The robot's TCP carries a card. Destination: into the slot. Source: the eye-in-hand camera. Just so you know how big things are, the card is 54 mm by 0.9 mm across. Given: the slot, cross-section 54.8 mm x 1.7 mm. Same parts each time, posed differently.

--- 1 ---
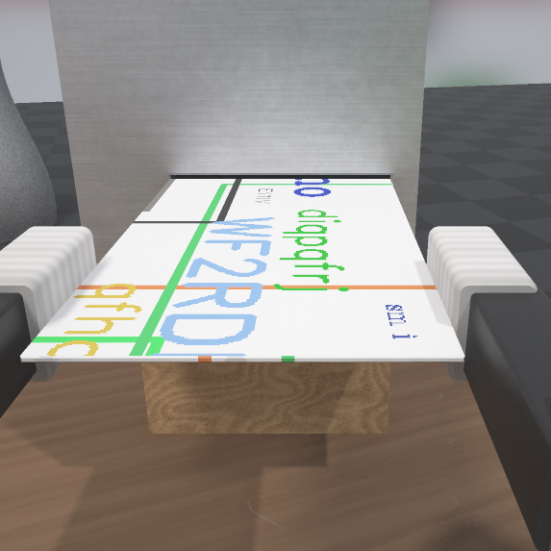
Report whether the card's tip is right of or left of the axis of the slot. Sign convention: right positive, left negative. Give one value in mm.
0.0

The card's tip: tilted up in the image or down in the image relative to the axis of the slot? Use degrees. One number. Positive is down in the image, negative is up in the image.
0

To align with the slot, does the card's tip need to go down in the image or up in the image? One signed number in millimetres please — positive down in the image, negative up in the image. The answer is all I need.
0.0

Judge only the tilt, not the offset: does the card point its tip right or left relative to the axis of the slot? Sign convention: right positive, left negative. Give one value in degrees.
0

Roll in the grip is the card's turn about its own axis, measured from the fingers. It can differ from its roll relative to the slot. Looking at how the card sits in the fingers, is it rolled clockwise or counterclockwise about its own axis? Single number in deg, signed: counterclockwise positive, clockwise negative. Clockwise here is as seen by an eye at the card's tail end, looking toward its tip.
0
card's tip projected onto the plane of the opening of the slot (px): [280, 178]

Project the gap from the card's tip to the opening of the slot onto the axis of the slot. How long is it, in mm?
Can't tell exactly when looking along the axis: probably 0 to 10 mm. A look from the side would settle it.

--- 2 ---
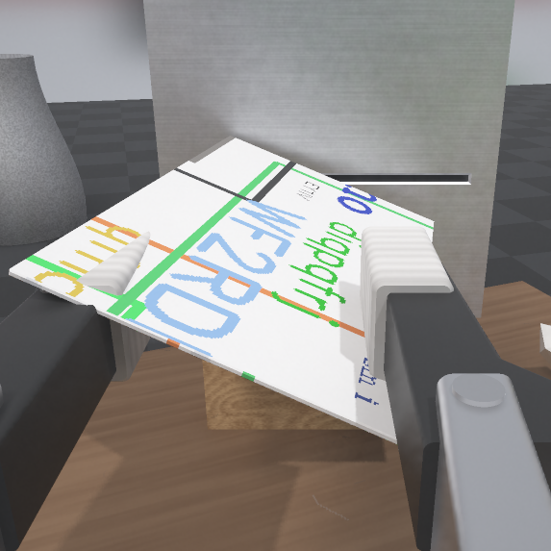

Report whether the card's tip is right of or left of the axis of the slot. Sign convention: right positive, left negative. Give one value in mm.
-7.8

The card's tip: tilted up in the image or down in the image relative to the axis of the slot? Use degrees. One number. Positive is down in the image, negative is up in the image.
0

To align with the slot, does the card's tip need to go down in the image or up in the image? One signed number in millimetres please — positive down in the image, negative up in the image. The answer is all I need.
1.5

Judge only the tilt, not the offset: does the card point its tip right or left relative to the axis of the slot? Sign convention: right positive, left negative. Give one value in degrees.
11

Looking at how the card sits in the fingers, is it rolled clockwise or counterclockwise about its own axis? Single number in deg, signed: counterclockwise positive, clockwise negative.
-20
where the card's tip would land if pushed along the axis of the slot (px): [330, 173]

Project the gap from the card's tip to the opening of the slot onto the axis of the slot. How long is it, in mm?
Can't tell exactly when looking along the axis: probably 0 to 15 mm. A look from the side would settle it.

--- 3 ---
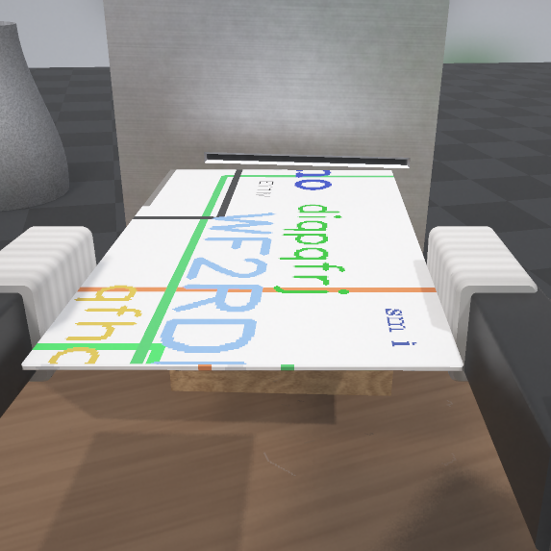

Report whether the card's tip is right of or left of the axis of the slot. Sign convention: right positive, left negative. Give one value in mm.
-6.4

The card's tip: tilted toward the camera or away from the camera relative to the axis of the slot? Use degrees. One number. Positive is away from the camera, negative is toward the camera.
0

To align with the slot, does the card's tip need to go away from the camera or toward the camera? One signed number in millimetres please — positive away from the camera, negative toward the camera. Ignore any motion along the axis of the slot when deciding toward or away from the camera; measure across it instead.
1.4

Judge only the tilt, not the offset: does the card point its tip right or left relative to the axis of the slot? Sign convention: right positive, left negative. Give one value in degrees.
0

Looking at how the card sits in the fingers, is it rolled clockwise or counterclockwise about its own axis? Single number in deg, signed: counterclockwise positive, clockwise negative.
0
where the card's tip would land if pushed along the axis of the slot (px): [284, 152]
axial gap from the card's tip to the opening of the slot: 18.6 mm

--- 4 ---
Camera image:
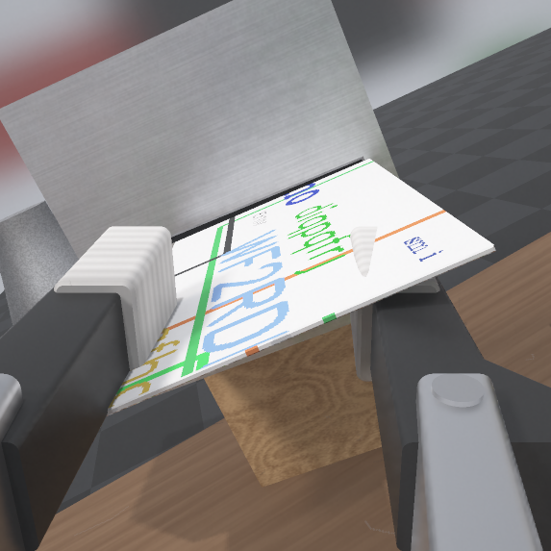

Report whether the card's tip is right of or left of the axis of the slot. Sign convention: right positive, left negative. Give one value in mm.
2.2

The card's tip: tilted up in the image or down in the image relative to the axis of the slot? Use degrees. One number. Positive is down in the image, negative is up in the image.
3

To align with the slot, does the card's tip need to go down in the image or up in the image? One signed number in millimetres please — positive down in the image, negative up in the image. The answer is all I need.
1.0

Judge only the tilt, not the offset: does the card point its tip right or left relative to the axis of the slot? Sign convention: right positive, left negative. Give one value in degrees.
-7

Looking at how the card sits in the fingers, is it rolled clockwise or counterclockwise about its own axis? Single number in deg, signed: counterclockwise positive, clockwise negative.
23
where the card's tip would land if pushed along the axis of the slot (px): [271, 199]

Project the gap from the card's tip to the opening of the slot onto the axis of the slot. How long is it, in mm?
Can't tell exactly when looking along the axis: probably 0 to 12 mm. A look from the side would settle it.

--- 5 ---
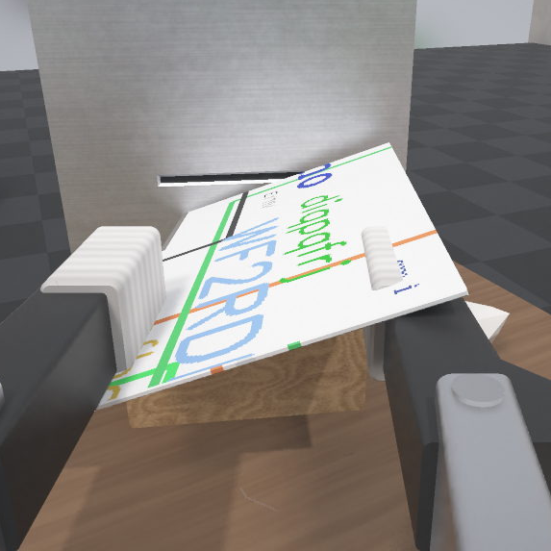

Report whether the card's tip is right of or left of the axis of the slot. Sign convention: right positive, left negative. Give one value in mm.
2.9

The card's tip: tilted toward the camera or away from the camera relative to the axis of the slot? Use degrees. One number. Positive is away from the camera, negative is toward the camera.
5

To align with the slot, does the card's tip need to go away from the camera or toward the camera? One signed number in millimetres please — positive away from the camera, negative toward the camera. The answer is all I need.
-0.7

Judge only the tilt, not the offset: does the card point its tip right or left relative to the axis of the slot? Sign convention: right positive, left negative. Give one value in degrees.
7

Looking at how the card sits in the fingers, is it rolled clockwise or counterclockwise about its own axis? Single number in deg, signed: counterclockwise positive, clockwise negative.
19
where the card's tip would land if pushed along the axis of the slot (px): [283, 176]
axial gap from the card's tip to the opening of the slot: 2.9 mm

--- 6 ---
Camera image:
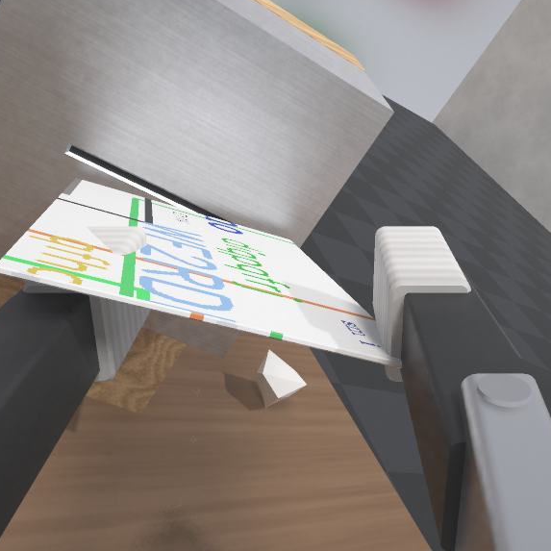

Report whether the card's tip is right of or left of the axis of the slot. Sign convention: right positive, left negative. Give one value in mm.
2.9

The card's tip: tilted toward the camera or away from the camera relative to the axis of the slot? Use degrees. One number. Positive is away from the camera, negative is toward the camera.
18

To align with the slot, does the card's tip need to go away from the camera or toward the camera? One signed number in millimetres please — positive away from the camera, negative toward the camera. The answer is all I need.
-1.2

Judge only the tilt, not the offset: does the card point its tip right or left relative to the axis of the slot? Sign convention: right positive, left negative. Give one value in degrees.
-4

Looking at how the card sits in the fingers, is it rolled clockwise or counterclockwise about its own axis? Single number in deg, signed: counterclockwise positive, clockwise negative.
-19
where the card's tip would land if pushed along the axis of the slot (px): [188, 206]
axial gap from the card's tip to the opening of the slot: 3.0 mm

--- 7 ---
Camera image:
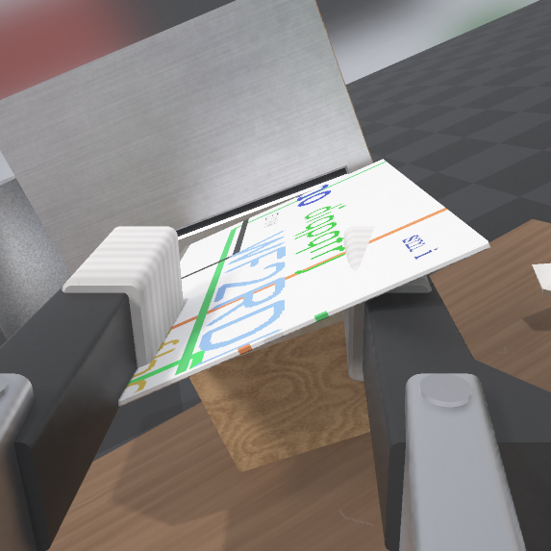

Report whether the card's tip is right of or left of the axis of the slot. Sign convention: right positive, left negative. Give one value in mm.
8.9

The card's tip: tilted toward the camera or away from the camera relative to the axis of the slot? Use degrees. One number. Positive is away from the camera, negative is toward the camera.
7

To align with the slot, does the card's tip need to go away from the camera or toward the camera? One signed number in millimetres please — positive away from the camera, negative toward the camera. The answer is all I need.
5.0

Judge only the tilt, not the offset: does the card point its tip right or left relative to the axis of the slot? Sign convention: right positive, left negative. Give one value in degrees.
-1

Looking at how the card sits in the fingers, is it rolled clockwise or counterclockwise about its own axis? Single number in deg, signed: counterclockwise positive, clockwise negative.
24
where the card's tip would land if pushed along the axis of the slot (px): [284, 199]
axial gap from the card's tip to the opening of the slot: 4.8 mm

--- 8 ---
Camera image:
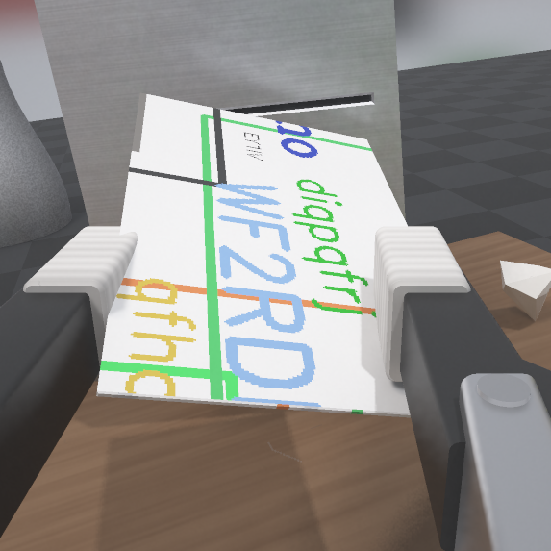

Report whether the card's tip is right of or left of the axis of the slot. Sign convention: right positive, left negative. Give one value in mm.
0.0

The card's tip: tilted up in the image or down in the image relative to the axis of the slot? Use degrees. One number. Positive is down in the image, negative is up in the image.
-16

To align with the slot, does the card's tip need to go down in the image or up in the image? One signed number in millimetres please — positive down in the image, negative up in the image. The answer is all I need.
0.0

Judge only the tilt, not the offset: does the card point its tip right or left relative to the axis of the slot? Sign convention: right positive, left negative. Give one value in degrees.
-9

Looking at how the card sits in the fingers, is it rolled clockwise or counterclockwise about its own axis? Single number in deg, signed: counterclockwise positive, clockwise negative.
-17
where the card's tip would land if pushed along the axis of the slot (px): [263, 109]

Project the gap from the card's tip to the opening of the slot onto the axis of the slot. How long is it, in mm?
Can't tell exactly when looking along the axis: probably 6 to 23 mm. A look from the side would settle it.
